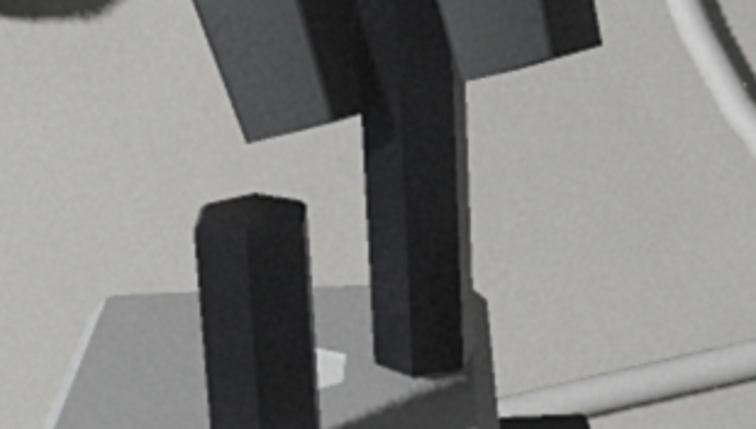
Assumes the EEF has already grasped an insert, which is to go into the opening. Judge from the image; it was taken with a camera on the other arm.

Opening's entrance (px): [288, 369]
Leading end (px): [425, 359]
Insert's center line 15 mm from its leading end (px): [416, 164]
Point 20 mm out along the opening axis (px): [270, 109]
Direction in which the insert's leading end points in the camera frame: [0.04, 0.95, 0.31]
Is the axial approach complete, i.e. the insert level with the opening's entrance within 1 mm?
Yes
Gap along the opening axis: 1 mm
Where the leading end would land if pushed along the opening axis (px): [425, 367]
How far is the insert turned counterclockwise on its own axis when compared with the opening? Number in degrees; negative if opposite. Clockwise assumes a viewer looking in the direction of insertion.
-14
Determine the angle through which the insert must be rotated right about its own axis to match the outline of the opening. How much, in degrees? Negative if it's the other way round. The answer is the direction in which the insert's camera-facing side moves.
+14
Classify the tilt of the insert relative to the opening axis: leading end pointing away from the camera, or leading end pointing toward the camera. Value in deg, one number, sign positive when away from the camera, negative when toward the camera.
0
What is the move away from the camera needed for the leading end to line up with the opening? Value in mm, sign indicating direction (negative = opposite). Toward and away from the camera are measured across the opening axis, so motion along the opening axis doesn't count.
+1
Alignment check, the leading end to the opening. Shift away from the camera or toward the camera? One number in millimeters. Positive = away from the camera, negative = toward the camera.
+1
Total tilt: 0°
